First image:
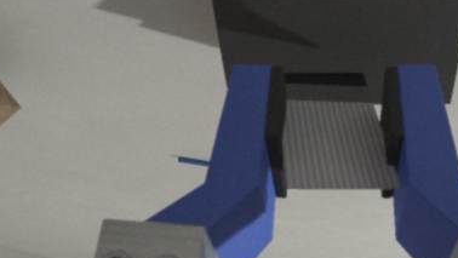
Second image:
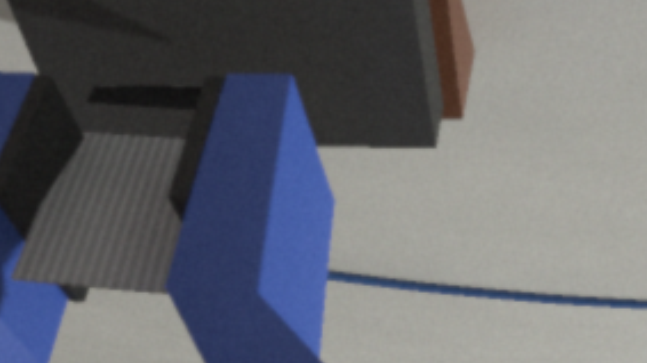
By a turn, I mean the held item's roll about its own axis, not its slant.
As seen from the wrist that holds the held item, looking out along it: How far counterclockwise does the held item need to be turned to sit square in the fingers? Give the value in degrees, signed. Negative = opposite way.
9

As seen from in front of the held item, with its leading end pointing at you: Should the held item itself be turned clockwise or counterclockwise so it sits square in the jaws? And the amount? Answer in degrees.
9° clockwise

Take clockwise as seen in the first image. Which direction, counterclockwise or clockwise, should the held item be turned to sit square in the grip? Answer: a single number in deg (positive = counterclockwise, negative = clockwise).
9
